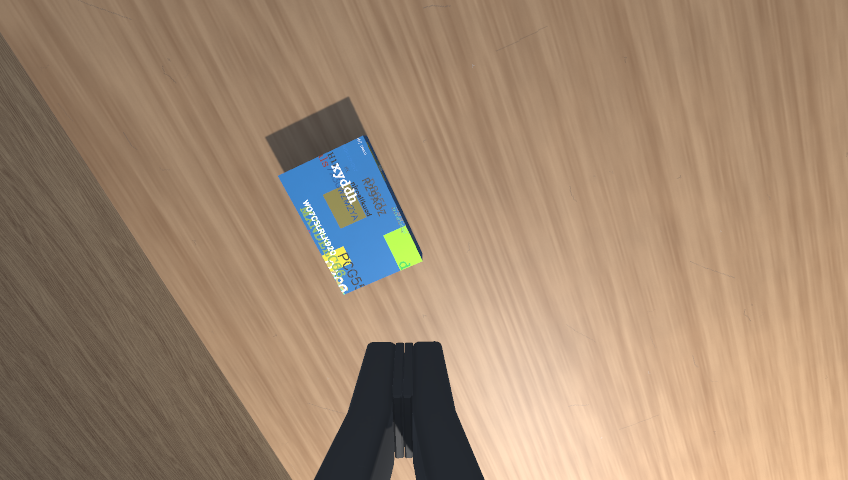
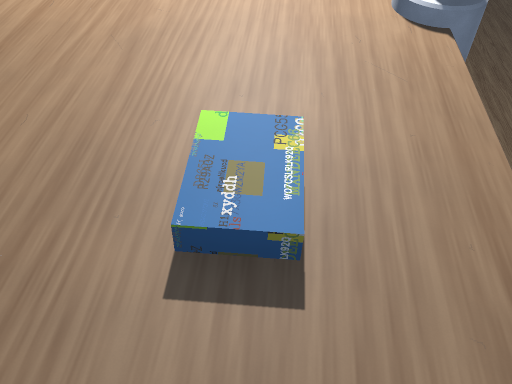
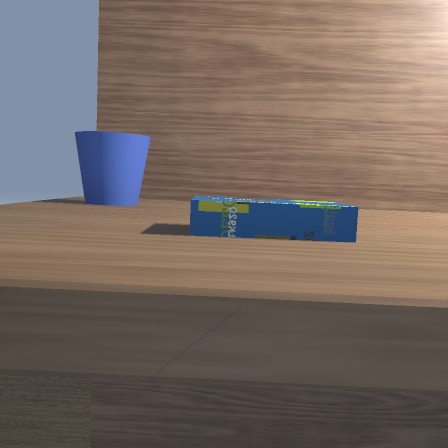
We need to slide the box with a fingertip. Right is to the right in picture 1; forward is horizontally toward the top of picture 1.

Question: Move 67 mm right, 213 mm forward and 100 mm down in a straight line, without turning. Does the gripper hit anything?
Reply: No
